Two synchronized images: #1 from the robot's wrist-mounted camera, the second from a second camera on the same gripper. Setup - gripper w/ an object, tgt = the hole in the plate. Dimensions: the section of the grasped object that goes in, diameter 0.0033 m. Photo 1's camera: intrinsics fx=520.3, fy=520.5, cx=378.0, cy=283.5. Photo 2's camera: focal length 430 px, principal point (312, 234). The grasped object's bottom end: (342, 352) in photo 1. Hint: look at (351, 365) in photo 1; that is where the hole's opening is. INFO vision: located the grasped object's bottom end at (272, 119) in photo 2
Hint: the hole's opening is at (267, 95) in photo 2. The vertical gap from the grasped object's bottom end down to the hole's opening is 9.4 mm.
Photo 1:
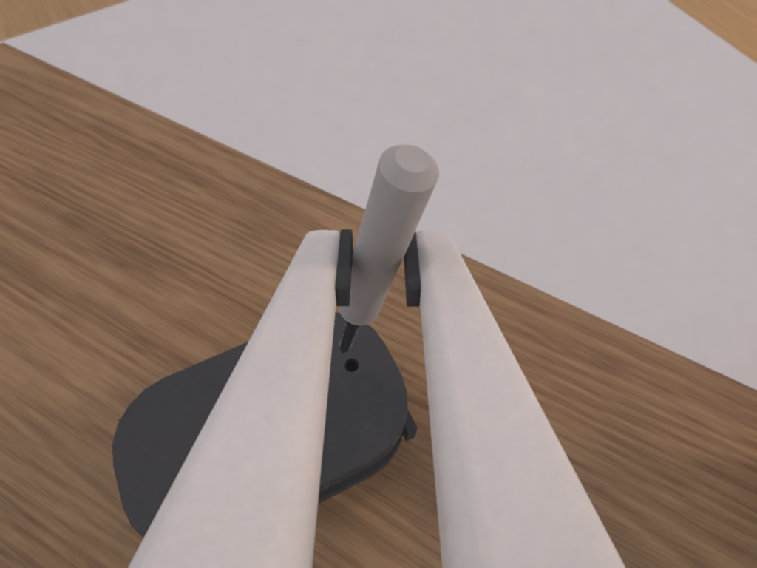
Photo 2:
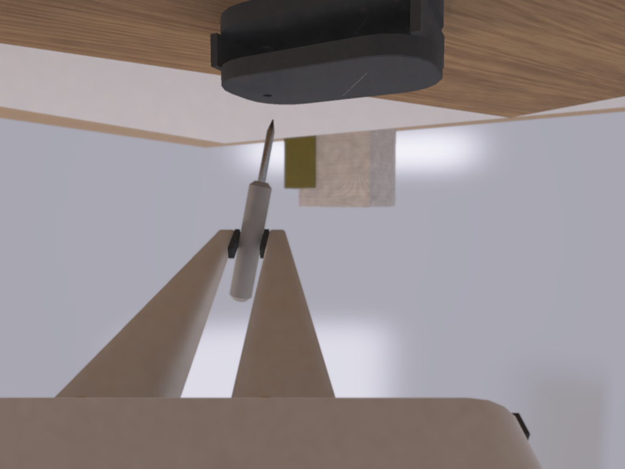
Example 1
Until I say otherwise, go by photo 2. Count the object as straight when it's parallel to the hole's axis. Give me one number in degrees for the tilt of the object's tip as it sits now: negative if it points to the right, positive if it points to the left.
-11°
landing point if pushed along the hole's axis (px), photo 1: (344, 364)
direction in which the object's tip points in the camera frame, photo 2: [0.19, -0.98, -0.10]

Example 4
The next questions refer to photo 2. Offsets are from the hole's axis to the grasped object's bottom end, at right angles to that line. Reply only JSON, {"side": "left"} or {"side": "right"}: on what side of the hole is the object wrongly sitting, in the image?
{"side": "right"}

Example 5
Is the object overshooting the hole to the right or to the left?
right
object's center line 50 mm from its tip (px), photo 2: (250, 239)

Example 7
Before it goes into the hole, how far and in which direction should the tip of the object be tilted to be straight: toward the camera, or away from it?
2° away from the camera
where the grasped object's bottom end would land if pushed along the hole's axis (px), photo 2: (272, 95)
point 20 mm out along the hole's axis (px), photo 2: (267, 145)
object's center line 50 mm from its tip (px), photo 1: (378, 253)
